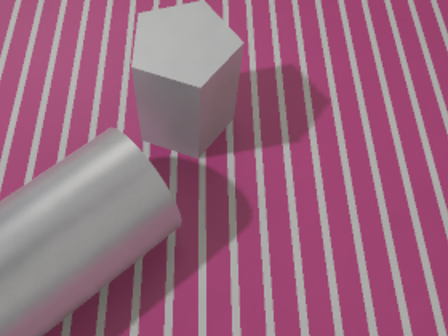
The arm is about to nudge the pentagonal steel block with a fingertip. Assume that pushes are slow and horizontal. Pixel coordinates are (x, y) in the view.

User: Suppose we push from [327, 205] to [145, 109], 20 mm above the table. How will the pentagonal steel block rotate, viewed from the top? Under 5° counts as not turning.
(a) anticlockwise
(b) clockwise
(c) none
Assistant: b
